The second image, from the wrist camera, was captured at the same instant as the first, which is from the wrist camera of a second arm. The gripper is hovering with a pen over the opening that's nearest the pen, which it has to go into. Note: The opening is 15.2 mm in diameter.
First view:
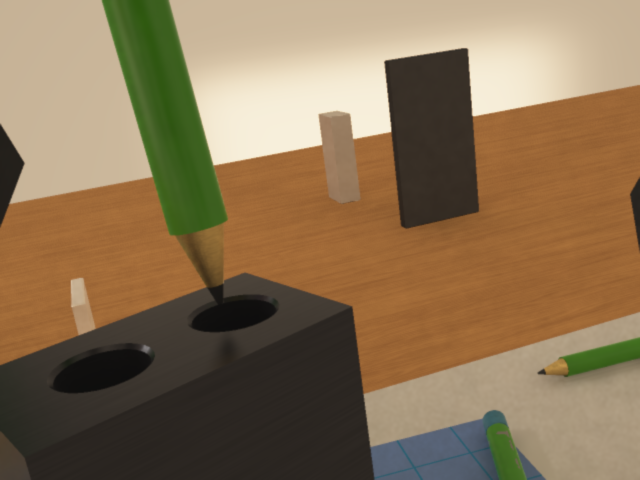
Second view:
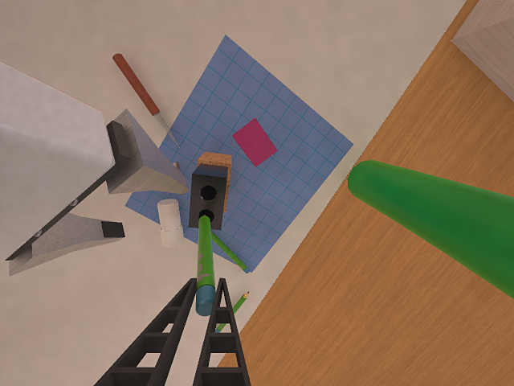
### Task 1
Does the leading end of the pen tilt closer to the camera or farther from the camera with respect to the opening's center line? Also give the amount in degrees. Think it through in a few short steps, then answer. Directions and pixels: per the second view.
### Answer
If it were straight, the pen would be seen about 25° from end-on
It's seen about 23° from end-on
Its tail end leans 25 - 23 = 2° closer to the camera, so its leading end points farther from the camera
Answer: farther, 2°
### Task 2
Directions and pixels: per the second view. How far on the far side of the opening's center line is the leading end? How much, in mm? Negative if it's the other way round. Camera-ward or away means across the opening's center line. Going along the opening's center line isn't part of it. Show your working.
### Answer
The second view: leading end at (204, 215), opening at (206, 216)
The first view: leading end at (220, 303), opening at (233, 312)
Let g be the gap along the axis, d the offset away from the second view's camera, and s the offset to the right in the second view
s ≈ -2.2 mm
In the second view it looks -1.2 mm out along the axis: 0.42 g + 0.91 d + 0.01 s = -1.2
In the first view it looks 1.9 mm out along the axis: 0.93 g + 0.12 d + 0.34 s = 1.9
Solving: g = 3.2 mm, d = -2.8 mm
Answer: -2.8
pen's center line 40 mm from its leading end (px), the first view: (155, 72)
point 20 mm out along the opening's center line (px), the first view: (213, 204)
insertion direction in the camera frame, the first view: [0.13, 0.95, 0.30]
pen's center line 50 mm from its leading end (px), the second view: (204, 240)
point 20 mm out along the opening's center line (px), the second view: (203, 225)
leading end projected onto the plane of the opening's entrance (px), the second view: (204, 213)
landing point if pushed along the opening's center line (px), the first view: (223, 320)
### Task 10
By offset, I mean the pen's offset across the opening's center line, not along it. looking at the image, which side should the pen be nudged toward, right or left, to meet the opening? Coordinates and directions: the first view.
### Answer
right
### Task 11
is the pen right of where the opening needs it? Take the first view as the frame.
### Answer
no
